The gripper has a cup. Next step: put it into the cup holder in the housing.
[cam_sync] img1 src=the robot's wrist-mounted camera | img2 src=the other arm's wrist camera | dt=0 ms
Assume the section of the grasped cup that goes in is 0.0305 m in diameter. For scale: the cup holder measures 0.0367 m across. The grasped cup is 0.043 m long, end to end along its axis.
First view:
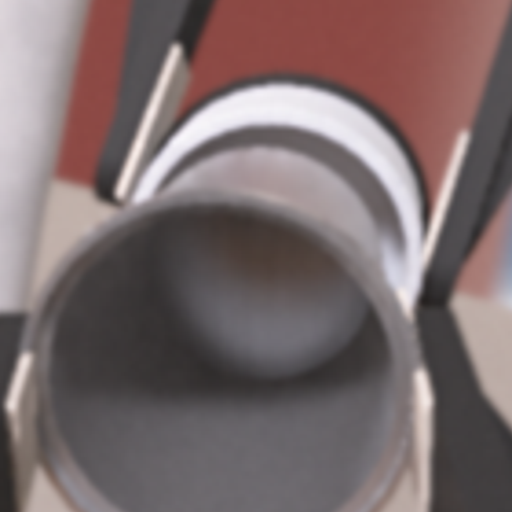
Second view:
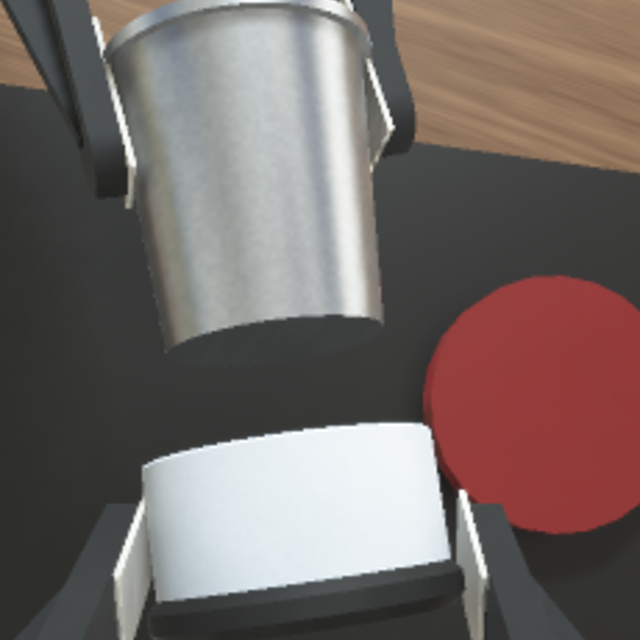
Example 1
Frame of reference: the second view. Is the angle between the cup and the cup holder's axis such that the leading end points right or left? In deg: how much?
0°
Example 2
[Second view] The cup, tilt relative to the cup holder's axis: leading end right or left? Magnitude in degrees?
0°
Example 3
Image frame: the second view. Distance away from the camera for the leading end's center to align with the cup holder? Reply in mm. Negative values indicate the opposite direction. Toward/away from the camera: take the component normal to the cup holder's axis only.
2.6
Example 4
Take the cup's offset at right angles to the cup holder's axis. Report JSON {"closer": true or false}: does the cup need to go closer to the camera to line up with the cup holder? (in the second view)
{"closer": false}
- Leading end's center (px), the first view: (261, 268)
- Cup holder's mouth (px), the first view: (271, 256)
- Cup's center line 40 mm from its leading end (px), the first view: (220, 381)
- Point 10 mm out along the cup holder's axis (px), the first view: (264, 278)
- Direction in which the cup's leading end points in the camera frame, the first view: [0.13, -0.22, 0.97]
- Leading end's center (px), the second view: (276, 342)
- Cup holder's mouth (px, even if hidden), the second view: (286, 449)
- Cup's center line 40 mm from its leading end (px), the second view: (239, 76)
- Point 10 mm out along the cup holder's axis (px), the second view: (276, 379)
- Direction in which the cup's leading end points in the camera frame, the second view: [0.14, 0.98, -0.16]
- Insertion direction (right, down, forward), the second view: [0.14, 0.98, -0.16]
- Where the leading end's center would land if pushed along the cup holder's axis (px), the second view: (290, 446)
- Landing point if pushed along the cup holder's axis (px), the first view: (271, 237)
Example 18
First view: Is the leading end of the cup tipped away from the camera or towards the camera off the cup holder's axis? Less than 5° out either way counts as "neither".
neither
